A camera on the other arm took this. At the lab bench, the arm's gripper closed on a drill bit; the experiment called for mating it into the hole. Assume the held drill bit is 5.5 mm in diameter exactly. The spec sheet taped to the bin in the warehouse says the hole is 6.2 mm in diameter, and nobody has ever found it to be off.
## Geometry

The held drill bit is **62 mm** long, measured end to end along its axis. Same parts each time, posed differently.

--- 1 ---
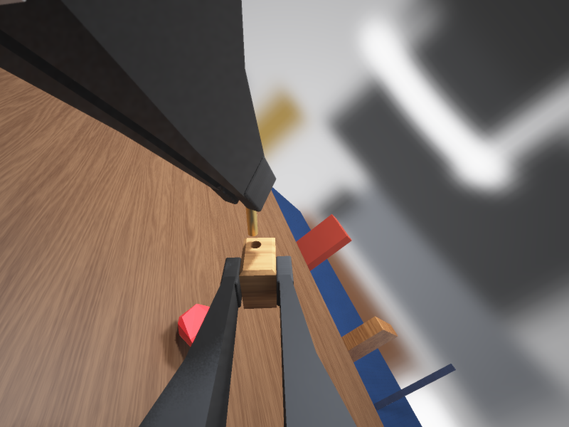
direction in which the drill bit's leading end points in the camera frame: [-0.02, 0.83, 0.56]

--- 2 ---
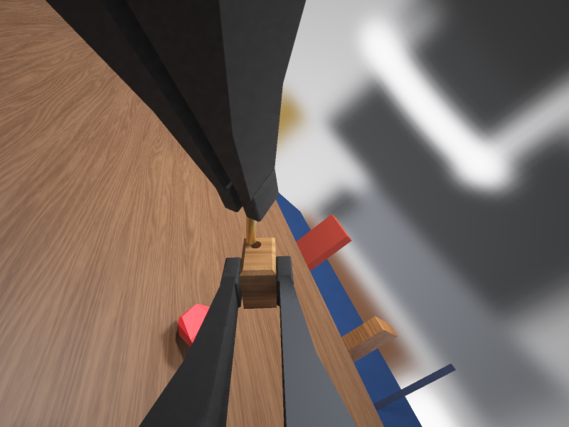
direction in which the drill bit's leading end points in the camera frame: [-0.10, 0.81, 0.58]

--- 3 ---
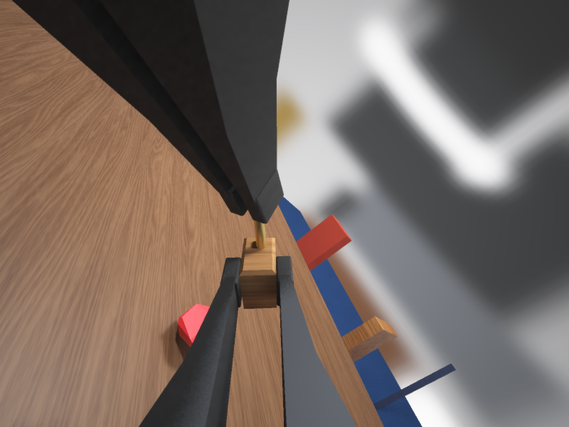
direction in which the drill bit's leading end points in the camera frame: [0.02, 0.84, 0.55]

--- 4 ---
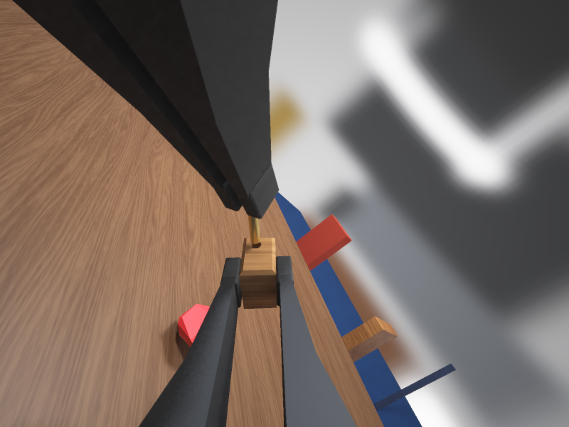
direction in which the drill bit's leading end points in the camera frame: [-0.01, 0.82, 0.57]

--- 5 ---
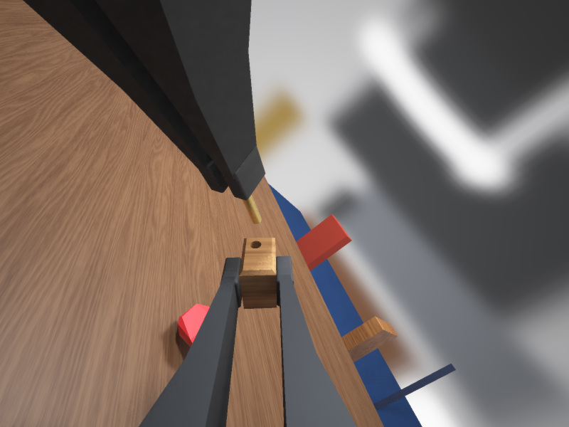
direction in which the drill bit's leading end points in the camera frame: [0.24, 0.73, 0.64]

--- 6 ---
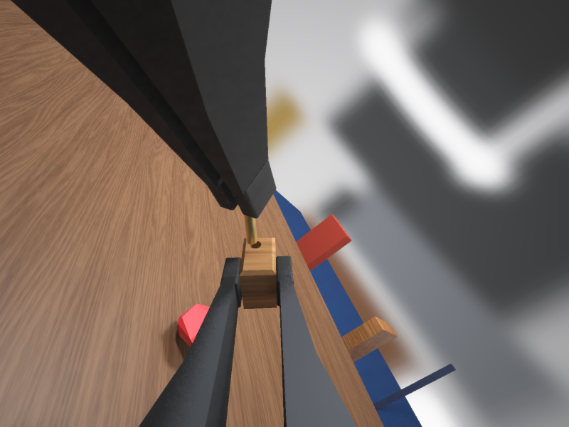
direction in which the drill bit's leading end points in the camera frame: [-0.01, 0.82, 0.57]

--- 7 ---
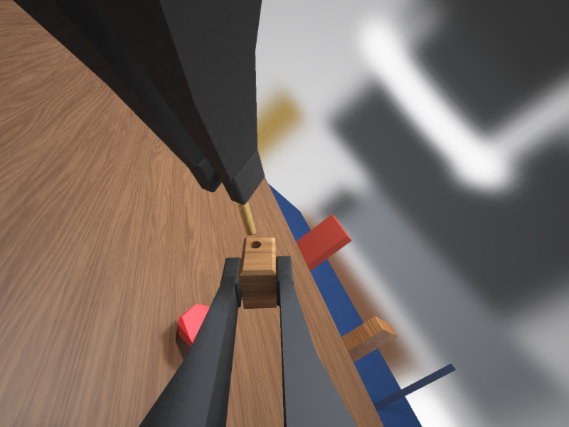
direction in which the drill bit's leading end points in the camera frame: [0.19, 0.90, 0.39]

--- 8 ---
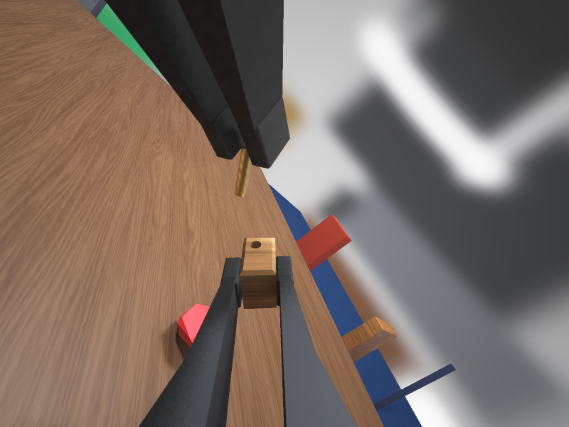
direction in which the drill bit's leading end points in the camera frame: [-0.26, 0.65, 0.72]
